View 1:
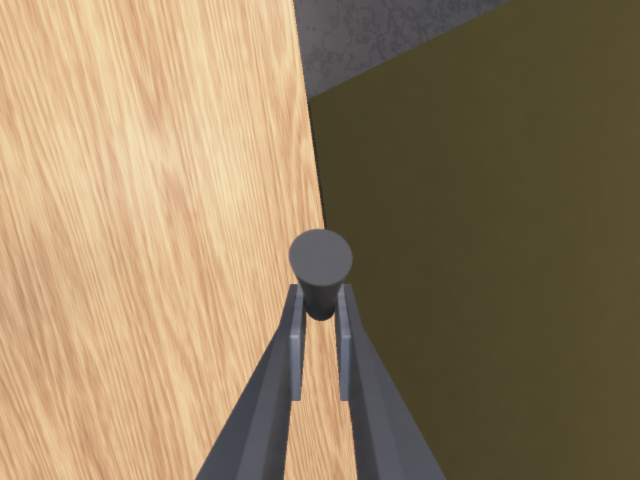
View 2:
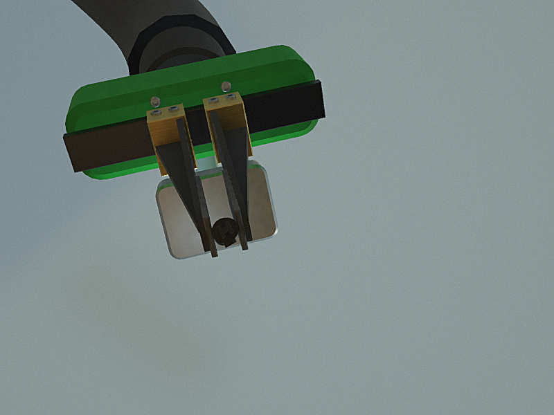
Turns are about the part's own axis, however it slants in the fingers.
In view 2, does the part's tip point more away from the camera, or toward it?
Toward

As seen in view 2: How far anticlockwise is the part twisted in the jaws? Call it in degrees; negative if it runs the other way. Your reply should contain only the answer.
16

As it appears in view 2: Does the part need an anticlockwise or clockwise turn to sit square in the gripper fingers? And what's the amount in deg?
16° clockwise

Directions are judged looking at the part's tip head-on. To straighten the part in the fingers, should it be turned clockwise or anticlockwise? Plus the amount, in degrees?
16° clockwise
